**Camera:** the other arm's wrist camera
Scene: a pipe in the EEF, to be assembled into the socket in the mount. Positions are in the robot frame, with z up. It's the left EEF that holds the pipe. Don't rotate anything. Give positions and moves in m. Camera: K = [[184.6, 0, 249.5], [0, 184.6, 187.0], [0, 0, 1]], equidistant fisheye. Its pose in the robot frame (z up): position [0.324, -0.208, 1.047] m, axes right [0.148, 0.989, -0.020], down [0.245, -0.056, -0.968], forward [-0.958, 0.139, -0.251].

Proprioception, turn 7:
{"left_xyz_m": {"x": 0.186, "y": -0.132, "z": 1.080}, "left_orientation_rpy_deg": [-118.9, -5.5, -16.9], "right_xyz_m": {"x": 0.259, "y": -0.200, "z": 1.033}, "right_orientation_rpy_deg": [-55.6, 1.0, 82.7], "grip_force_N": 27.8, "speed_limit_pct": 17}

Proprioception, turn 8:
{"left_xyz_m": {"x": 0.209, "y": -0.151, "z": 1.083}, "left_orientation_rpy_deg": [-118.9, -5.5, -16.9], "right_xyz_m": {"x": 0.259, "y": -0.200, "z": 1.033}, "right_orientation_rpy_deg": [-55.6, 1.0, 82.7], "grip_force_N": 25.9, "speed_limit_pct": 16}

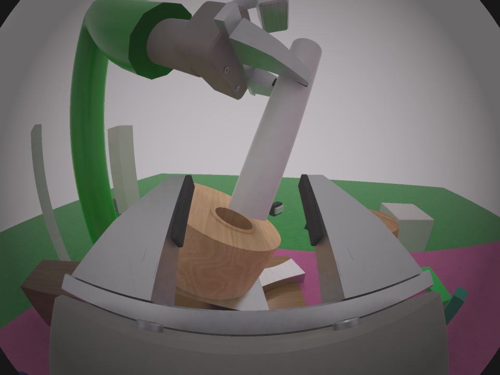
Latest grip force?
25.9 N
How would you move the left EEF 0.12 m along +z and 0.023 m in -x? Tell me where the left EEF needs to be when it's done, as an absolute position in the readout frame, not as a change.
{"x": 0.186, "y": -0.151, "z": 1.203}
